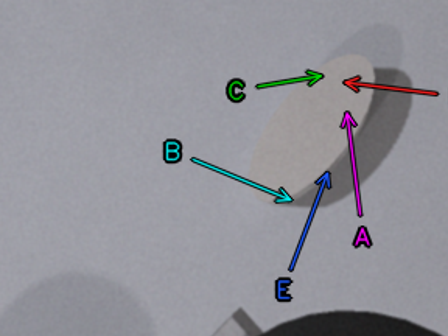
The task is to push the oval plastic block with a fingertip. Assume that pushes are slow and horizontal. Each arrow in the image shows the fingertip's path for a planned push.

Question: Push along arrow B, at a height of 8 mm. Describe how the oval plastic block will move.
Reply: It slides, and turns counterclockwise by about 25° (seen from above).
